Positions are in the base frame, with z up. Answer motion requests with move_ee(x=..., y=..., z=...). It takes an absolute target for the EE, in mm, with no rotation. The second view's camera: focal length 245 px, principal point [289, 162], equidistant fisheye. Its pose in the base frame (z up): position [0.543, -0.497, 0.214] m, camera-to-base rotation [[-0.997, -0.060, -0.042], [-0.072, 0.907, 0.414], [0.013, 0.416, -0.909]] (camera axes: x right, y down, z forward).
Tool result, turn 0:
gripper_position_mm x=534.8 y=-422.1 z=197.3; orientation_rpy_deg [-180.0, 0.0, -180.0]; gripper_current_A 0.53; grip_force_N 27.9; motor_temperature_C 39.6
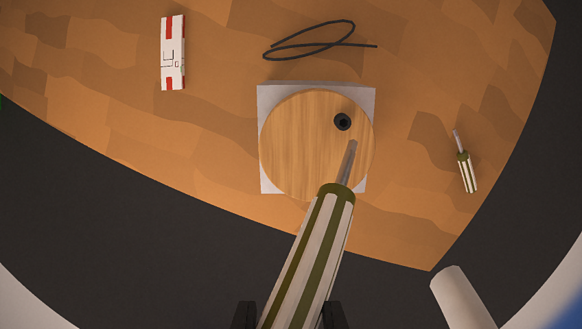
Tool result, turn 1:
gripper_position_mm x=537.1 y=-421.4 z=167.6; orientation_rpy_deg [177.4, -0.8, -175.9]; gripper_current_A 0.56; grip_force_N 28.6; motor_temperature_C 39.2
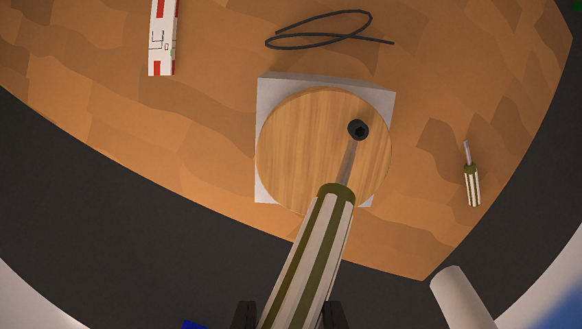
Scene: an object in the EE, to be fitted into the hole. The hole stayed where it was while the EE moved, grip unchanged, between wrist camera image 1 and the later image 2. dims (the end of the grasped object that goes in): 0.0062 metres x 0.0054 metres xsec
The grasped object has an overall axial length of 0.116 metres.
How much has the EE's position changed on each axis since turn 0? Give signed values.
x=2.3 y=0.7 z=-29.7
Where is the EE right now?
x=537.1 y=-421.4 z=167.6
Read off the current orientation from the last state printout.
[177.4, -0.8, -175.9]
